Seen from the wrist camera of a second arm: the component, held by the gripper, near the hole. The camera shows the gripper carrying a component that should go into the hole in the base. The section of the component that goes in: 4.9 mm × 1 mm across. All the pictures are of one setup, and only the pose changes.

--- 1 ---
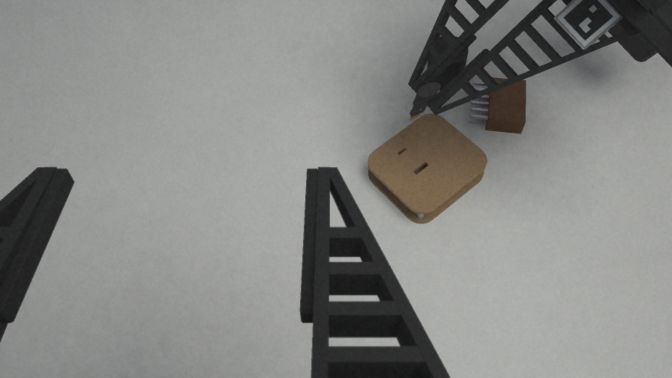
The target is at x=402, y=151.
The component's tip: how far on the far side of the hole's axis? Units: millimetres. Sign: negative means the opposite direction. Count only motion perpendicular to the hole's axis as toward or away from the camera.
5
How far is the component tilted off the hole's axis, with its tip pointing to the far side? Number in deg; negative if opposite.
21
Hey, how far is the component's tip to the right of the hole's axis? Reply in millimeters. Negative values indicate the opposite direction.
5
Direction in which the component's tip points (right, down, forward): [0.00, 0.14, 0.99]
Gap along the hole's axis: 23 mm

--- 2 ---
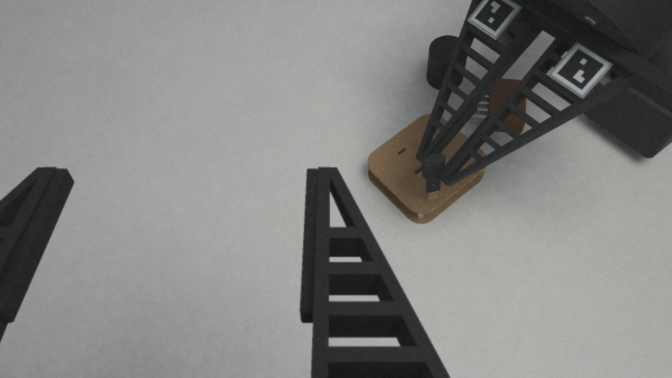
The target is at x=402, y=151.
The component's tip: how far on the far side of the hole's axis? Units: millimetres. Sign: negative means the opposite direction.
-29
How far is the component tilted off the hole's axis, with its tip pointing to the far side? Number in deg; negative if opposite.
8
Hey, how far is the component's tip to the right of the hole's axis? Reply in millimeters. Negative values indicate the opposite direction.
19
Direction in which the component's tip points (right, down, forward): [0.16, 0.38, 0.91]
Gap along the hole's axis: 3 mm

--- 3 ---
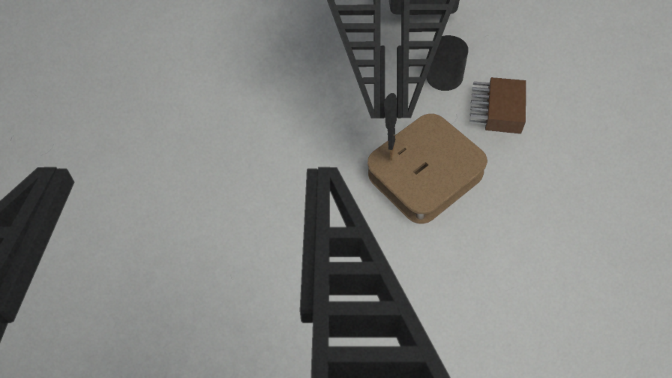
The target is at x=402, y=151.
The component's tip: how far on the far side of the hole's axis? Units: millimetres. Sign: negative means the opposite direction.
-5
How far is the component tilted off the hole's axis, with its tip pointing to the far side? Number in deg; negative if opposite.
-2
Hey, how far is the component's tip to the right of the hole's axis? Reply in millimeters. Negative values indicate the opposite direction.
-5
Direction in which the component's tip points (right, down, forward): [0.11, 0.53, 0.84]
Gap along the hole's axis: 1 mm

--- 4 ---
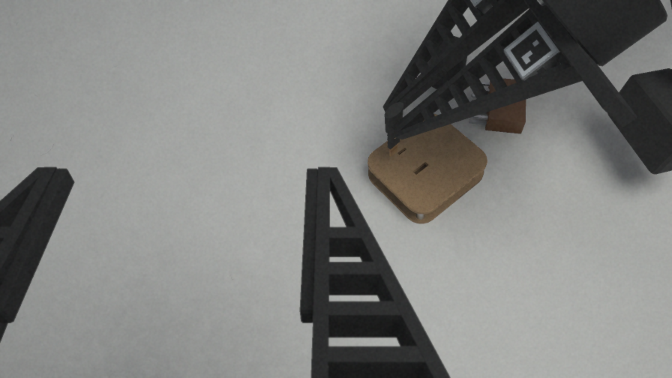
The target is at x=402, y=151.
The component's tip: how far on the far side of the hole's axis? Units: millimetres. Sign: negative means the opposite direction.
-5
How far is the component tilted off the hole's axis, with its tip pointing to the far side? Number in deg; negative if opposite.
7
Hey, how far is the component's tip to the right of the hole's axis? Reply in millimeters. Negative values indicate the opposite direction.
-5
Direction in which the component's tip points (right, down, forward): [0.10, 0.38, 0.92]
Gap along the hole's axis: 4 mm
